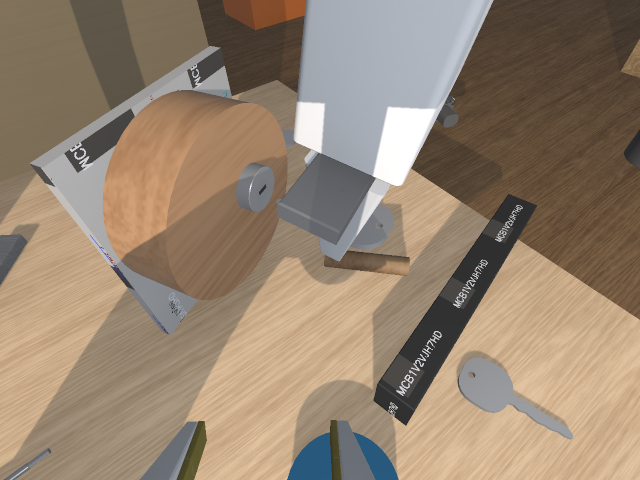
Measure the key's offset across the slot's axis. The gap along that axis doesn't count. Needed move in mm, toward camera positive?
-10.6 mm

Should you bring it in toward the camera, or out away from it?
Out away from it

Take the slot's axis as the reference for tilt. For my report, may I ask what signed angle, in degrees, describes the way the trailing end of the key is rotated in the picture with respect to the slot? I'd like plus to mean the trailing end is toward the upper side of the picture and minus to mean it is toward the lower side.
+2°

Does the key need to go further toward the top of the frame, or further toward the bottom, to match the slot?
Further toward the top

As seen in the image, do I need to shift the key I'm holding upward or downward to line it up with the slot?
upward

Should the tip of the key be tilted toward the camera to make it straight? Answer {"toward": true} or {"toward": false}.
{"toward": true}

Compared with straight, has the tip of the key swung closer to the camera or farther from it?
farther

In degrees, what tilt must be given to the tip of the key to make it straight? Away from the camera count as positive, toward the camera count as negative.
-5°
